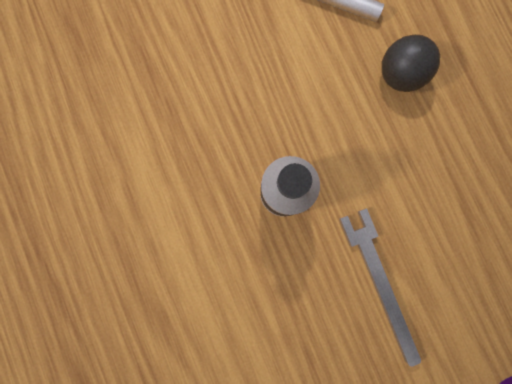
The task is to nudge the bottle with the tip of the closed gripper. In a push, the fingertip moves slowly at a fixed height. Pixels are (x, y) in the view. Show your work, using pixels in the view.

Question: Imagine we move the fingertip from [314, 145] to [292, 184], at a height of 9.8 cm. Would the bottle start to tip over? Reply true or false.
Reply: Center of mass: [287, 188]
The push is 9.8 cm up, and the edge of the base is 2.7 cm past the center of mass.
Tipping takes table friction over about 0.3, and most tables have more.
Answer: true
